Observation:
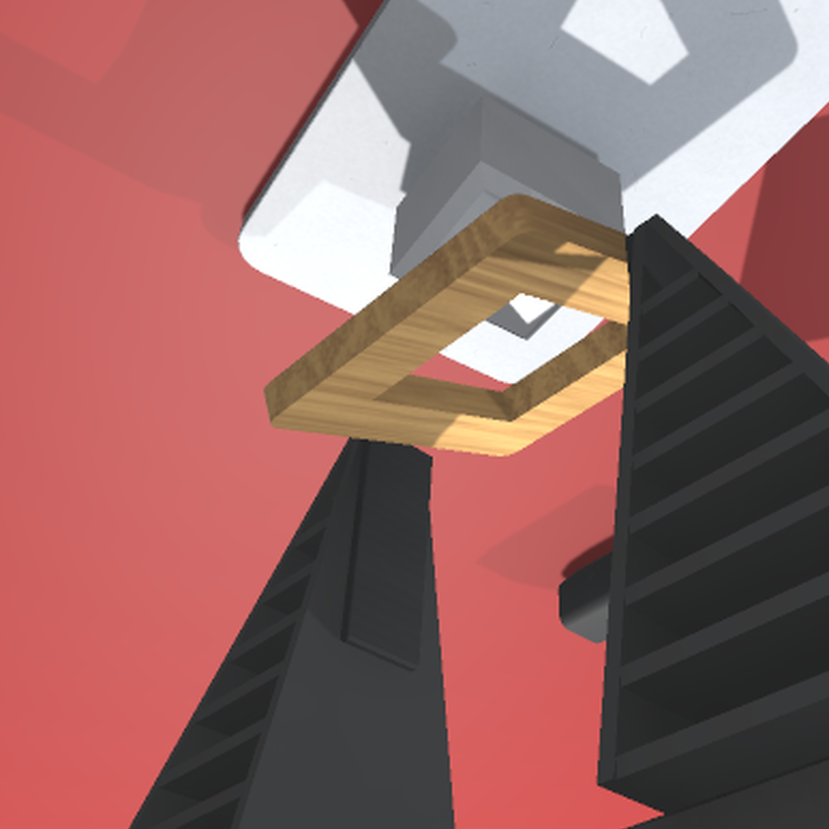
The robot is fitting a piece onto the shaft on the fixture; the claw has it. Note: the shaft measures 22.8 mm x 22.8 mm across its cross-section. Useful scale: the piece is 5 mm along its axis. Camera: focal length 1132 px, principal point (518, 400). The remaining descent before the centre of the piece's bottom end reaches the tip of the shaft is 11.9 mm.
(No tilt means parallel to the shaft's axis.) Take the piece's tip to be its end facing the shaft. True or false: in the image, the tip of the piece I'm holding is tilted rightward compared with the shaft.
False
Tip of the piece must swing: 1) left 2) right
2
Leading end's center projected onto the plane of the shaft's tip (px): (505, 268)
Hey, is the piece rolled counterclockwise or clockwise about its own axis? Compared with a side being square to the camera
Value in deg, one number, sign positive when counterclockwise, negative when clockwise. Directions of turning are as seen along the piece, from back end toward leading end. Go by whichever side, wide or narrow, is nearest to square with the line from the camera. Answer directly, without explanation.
36
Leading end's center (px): (505, 332)
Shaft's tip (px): (505, 268)
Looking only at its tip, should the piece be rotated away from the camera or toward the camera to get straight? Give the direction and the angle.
Away from the camera, 18°
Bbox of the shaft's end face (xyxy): [408, 189, 605, 337]
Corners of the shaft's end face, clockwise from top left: (484, 189), (605, 254), (523, 337), (408, 281)
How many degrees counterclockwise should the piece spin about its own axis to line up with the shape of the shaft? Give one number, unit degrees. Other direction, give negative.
10
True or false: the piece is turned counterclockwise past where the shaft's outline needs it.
False
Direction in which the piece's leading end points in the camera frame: [-0.27, -0.88, 0.38]
